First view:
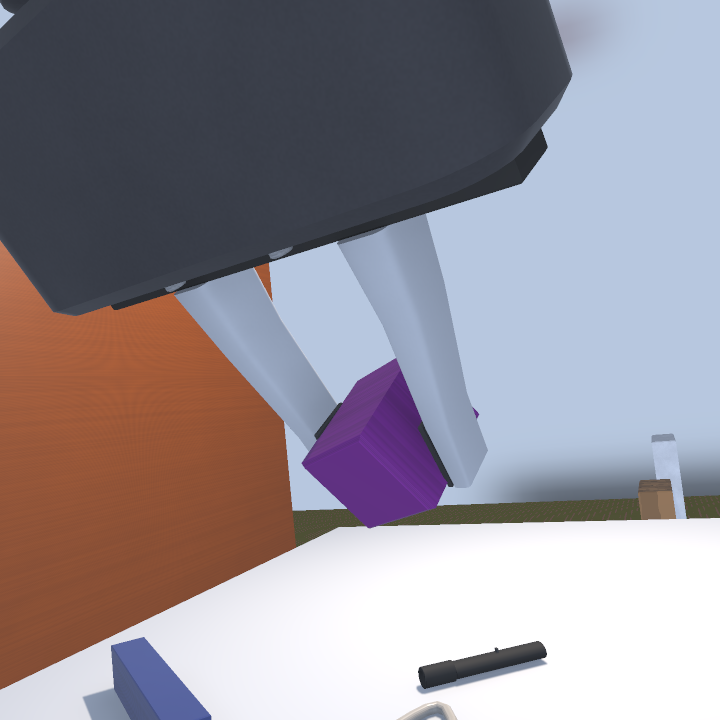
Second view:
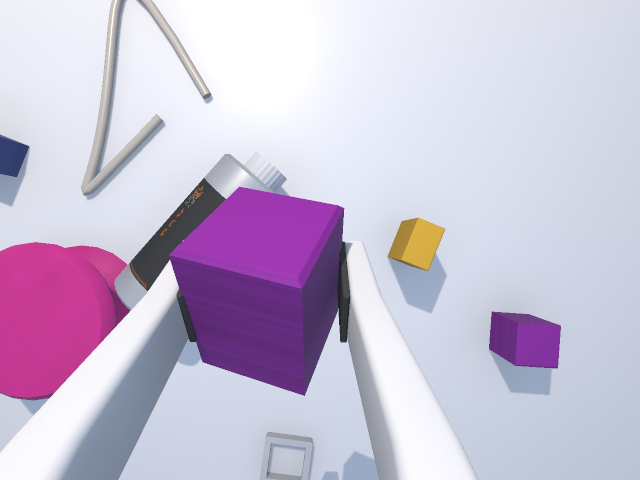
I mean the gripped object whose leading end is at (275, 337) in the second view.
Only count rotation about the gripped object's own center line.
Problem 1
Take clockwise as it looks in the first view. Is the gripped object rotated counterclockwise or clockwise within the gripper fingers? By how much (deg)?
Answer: Counterclockwise, 19°

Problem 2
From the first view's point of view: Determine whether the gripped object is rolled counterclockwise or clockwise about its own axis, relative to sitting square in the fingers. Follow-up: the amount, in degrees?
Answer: Counterclockwise, 19°
